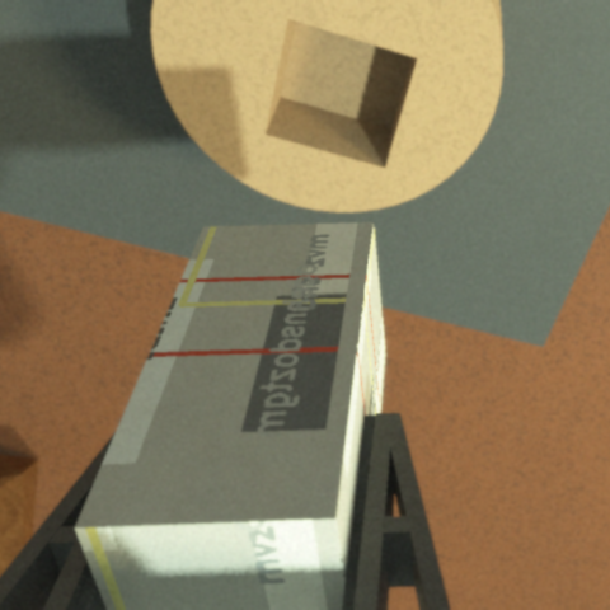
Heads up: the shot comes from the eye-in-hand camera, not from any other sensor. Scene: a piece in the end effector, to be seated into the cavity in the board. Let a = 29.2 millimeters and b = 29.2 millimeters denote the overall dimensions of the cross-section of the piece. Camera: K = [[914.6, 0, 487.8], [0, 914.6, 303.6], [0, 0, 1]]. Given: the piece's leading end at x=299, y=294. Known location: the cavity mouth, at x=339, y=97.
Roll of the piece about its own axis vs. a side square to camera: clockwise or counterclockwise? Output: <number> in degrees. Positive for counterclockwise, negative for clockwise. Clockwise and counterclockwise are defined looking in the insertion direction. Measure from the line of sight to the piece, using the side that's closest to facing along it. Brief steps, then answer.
Across its tip, its midline runs from x=218, y=296 to x=379, y=291
Square to the camera, that would run from x=218, y=276 to x=378, y=311
So it's rolled about 18° counterclockwise
=> 18
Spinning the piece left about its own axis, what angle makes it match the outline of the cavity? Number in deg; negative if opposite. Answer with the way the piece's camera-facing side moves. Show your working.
Across its tip, its midline runs from x=218, y=296 to x=379, y=291
Matched to the cavity, that would run from x=218, y=275 to x=377, y=312
So it's rolled about 19° left
=> -19
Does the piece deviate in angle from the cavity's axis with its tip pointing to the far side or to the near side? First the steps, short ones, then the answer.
If it were straight, the piece would be seen about 38° from end-on
It's seen about 35° from end-on
Its tail end leans 38 - 35 = 3° to the near side, so its tip points to the far side
=> far side
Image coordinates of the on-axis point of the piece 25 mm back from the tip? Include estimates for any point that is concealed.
x=279, y=382
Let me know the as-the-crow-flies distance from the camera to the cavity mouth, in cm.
24.0 cm
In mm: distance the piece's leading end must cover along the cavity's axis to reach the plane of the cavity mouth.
82.0 mm
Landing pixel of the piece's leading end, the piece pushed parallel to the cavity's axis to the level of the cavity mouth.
x=350, y=100
